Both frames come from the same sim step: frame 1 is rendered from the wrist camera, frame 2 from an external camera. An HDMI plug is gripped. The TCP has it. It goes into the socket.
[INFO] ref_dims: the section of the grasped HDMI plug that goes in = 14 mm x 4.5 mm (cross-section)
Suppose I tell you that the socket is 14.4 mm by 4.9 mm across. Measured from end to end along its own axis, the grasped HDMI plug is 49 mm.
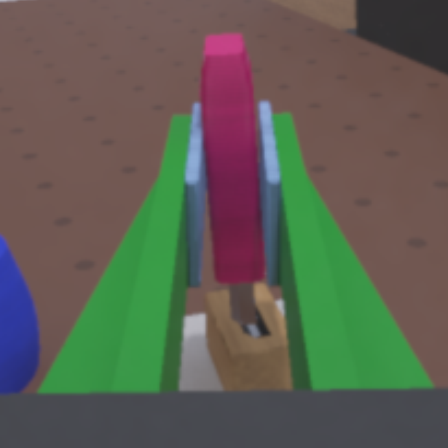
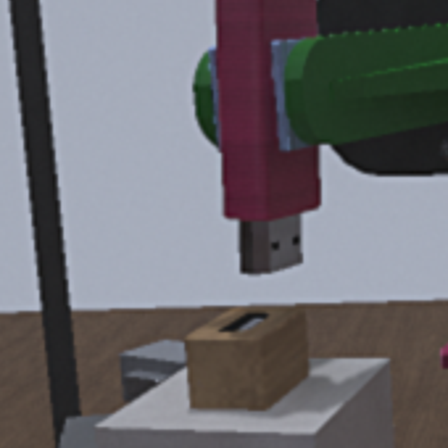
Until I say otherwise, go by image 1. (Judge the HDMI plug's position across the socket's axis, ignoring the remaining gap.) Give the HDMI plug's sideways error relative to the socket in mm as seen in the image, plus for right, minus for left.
-1.0 mm
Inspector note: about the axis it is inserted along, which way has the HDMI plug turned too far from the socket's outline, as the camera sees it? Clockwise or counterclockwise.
clockwise
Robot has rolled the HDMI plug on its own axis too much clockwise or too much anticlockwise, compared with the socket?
clockwise
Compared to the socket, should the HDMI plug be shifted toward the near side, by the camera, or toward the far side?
Toward the far side, 7.8 mm.
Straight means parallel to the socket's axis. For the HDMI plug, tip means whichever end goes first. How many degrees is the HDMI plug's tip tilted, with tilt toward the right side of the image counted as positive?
2°
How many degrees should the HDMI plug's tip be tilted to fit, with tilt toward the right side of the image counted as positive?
-2°
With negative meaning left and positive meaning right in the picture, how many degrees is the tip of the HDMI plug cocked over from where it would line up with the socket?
2°
